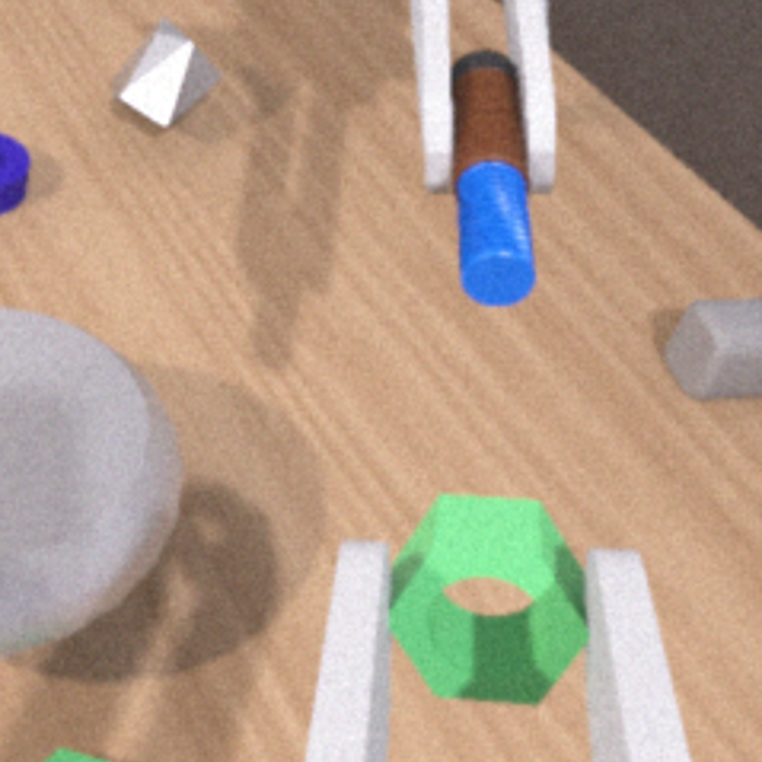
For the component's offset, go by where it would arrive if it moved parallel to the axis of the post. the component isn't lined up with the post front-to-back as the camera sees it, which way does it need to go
back, away from the camera
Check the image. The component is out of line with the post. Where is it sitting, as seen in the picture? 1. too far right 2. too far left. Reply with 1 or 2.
2
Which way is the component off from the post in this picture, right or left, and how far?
Left, 3.5 mm
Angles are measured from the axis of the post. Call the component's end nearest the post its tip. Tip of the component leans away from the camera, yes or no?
Yes
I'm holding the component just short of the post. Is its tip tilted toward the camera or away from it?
Away from the camera.
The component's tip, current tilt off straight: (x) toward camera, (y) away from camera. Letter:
y
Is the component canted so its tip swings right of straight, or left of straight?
Right
